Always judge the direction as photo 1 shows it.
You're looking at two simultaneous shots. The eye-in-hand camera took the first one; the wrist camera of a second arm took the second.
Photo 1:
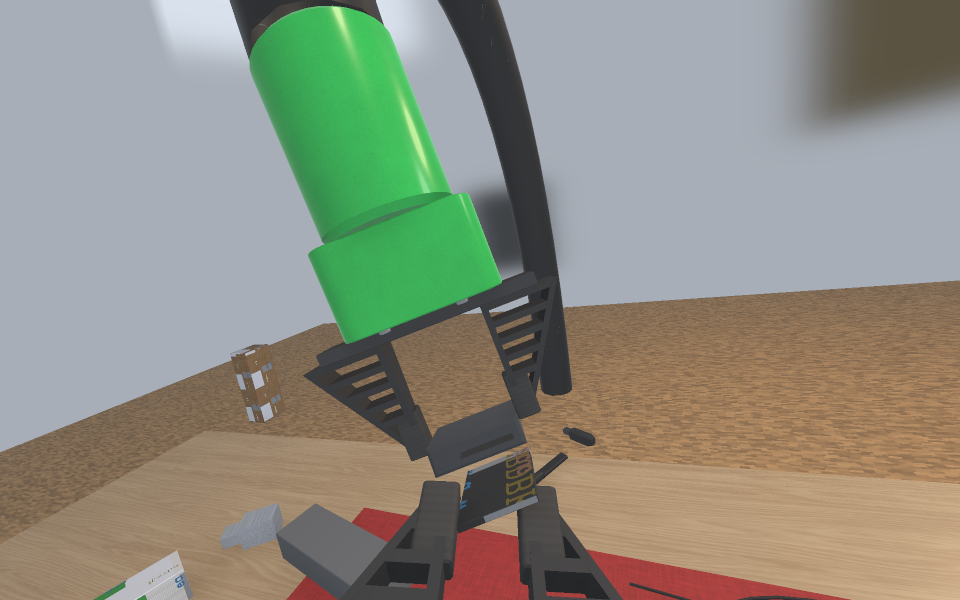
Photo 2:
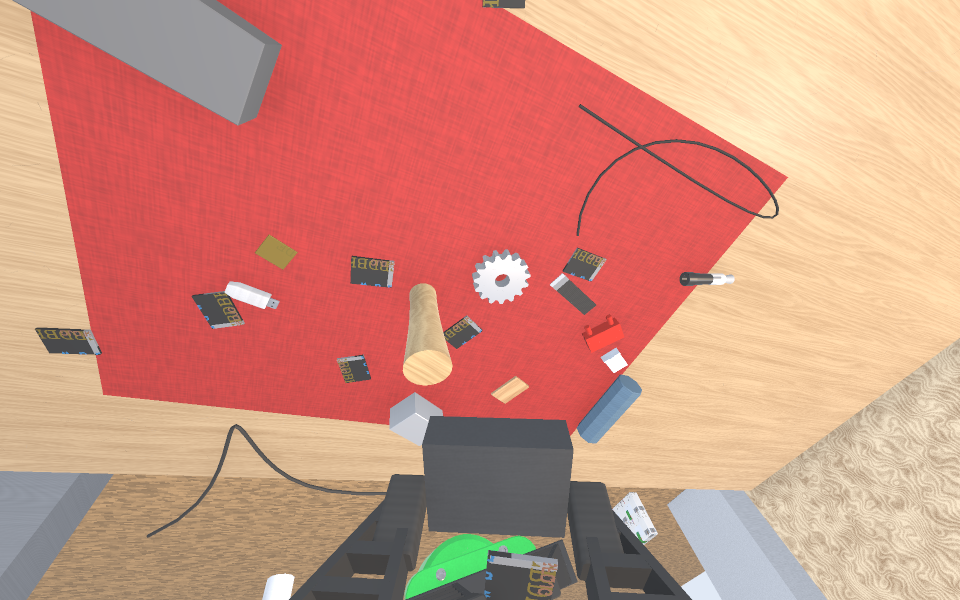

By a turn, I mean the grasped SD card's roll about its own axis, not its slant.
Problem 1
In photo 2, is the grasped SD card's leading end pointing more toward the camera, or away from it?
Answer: Toward

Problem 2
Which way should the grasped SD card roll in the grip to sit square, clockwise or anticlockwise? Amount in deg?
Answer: 25° clockwise
